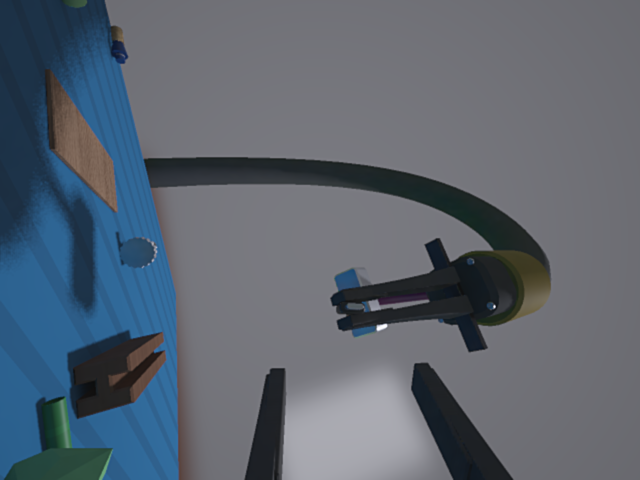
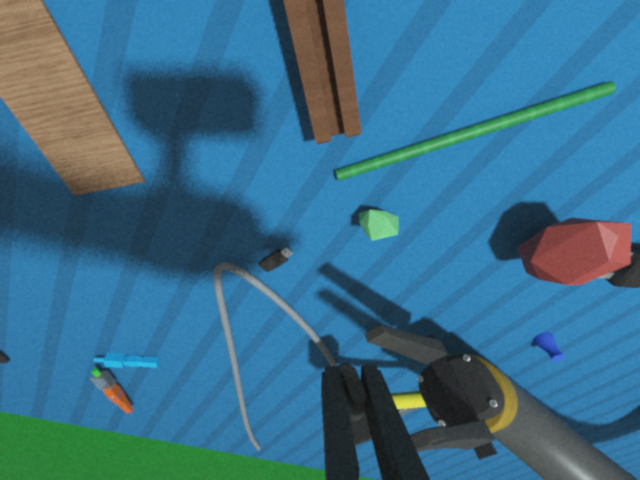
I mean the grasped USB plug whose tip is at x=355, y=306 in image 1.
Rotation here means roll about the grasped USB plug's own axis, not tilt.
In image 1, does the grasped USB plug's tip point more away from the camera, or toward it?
Toward
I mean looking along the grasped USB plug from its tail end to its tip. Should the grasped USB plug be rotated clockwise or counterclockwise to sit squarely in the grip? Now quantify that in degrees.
16° clockwise
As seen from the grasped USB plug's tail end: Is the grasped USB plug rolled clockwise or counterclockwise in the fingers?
Counterclockwise
